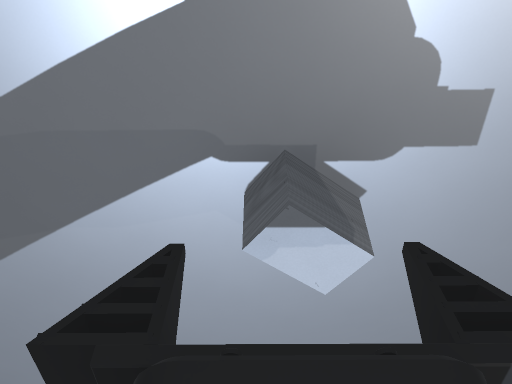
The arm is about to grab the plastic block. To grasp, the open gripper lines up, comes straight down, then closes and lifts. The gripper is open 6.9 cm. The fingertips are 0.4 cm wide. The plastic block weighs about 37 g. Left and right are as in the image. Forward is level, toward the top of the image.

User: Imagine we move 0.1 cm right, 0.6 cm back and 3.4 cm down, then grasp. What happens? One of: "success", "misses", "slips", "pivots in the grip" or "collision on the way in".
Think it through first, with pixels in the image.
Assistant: Open fingertips: [199, 195] and [381, 193]
Their height above the table: 2.2 cm
Way in: clear.
The fingers overlap it by 1.4 cm from their tips.
They meet a corner or a slope.
That's too steep for friction to hold.
Answer: slips
